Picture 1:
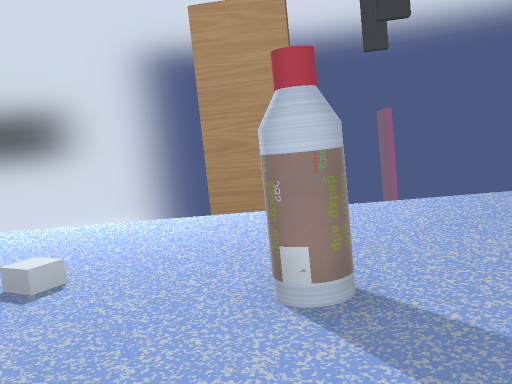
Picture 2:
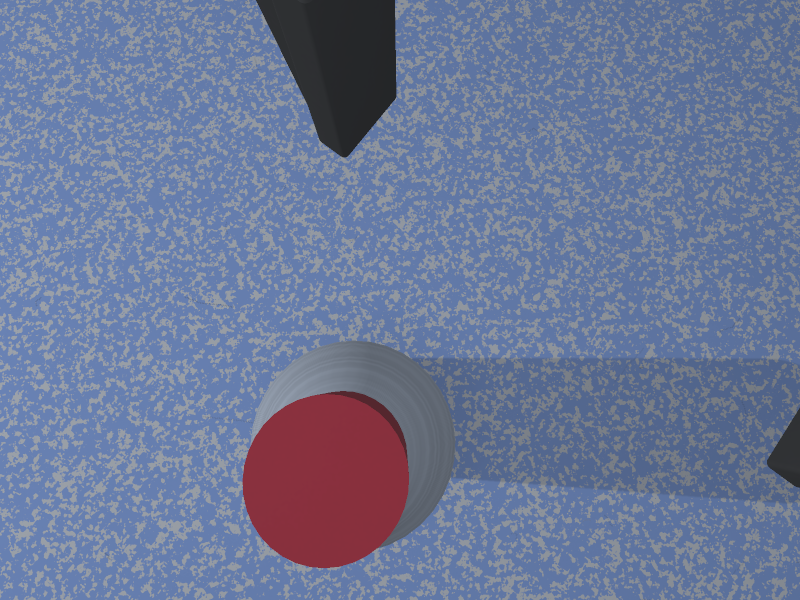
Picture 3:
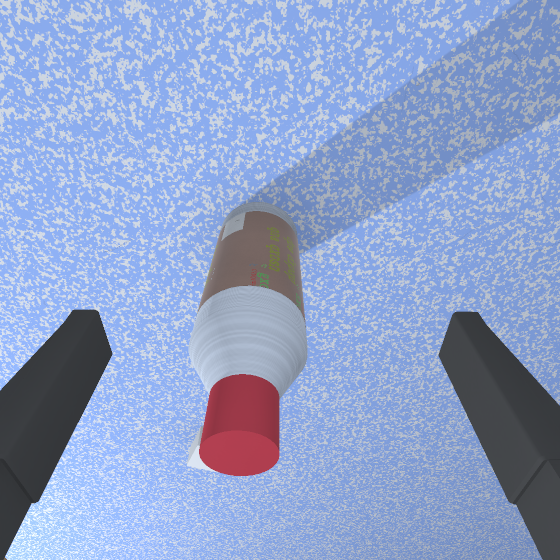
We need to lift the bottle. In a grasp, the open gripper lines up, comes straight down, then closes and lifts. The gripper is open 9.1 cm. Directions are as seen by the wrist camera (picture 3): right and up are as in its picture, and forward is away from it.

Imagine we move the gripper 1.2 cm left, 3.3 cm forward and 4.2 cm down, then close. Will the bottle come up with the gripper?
Yes.
